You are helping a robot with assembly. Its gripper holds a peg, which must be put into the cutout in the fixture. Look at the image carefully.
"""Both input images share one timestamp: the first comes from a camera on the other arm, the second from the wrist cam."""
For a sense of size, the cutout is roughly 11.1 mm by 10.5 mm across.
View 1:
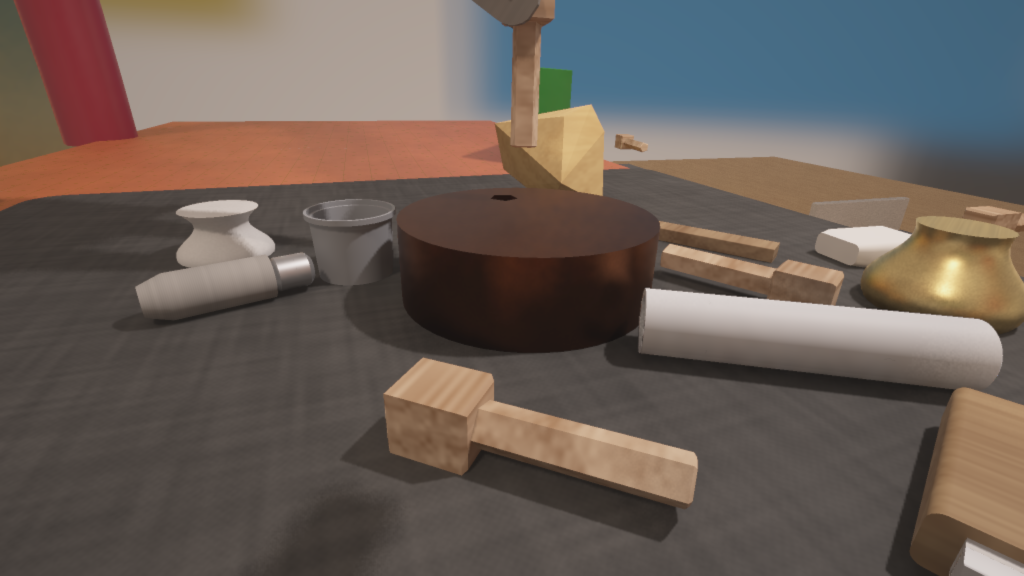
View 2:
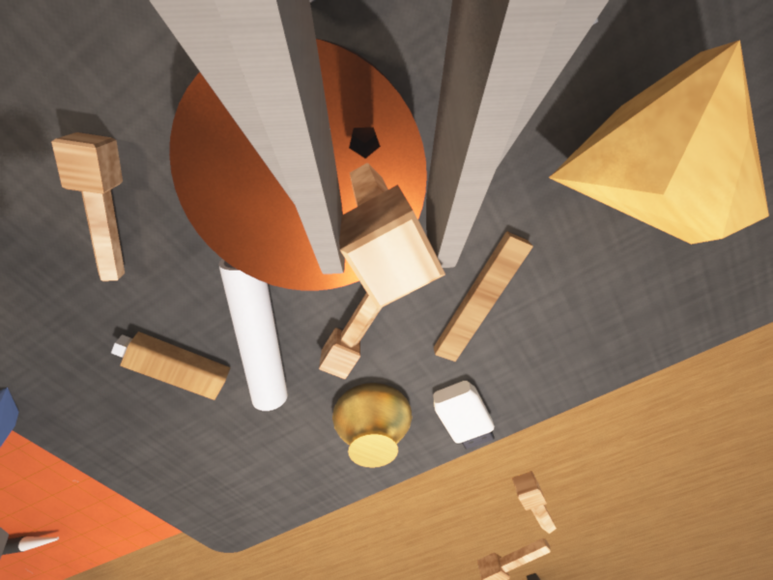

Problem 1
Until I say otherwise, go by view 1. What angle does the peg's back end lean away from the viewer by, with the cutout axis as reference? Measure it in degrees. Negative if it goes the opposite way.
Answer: +5
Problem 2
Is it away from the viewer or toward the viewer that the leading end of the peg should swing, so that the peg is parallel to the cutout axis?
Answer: away
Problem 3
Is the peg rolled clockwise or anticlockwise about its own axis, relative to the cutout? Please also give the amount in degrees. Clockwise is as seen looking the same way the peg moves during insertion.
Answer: anticlockwise, 25°
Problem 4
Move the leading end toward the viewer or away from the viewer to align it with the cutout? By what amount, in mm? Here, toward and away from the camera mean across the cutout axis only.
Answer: away, 2 mm
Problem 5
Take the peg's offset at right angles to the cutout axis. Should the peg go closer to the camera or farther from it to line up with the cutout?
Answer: Farther
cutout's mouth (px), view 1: (503, 197)
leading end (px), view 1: (523, 147)
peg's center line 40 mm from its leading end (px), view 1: (526, 30)
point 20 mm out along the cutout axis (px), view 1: (504, 145)
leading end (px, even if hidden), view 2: (364, 179)
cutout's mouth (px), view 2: (364, 141)
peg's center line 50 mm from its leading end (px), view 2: (387, 242)
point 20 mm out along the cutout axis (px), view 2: (364, 155)
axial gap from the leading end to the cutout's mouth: 20 mm
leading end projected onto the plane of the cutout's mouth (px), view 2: (364, 163)
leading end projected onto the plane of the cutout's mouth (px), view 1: (522, 198)
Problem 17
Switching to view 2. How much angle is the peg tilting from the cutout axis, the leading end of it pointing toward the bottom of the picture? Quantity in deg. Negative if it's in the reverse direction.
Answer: +1
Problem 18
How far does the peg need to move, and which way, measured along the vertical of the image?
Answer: 7 mm toward the top
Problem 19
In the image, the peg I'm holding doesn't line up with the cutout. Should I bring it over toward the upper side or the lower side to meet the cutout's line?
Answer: upper
